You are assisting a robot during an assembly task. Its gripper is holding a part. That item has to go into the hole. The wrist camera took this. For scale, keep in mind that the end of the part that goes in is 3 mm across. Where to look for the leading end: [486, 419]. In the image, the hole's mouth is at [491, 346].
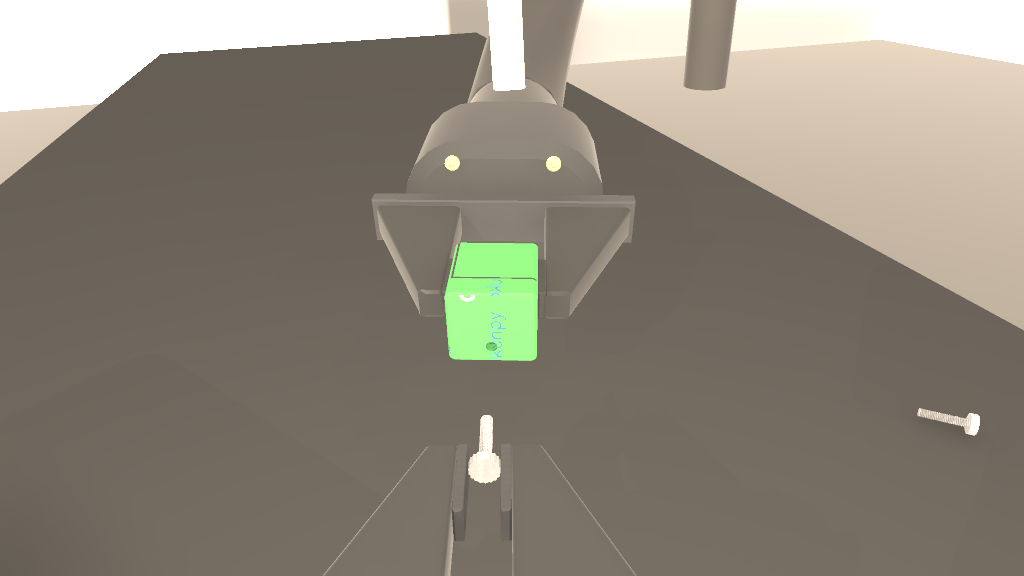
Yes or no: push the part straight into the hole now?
No. Swing the part's back end 2° to the left and 5° further from the camera, pivoting on its leading end. Move the part 1 mm to the left and 1 mm nearer to the camera. Then push it straight in.
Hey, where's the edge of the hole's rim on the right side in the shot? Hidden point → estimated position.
[497, 347]
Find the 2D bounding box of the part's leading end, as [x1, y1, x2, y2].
[480, 414, 493, 424]
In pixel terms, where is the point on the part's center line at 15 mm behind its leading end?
[485, 464]
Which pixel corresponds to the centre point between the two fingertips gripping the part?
[485, 458]
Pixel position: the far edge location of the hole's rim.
[491, 351]
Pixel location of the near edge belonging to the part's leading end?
[487, 414]
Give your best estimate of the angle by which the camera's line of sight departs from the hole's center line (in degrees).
39°
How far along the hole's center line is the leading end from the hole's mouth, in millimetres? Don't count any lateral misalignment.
26 mm
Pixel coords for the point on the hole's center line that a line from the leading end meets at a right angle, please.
[484, 416]
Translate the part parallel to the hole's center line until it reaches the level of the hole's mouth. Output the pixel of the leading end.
[493, 349]
